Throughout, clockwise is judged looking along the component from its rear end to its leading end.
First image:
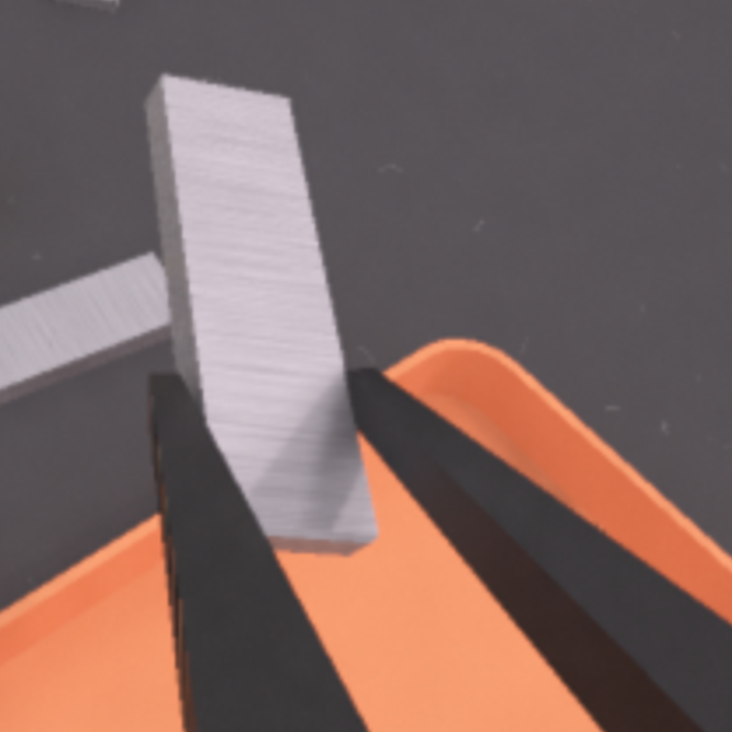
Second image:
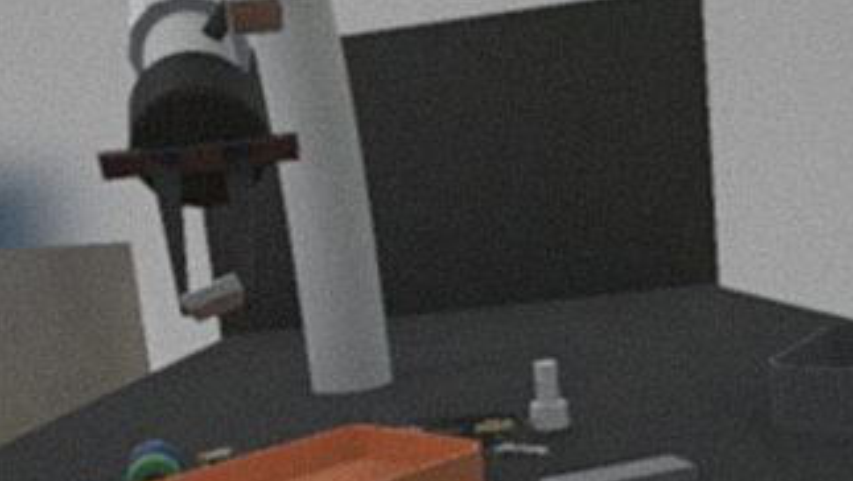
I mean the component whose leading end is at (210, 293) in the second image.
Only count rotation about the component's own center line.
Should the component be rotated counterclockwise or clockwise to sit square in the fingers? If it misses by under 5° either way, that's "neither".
counterclockwise
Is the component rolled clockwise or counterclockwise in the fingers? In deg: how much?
clockwise, 16°
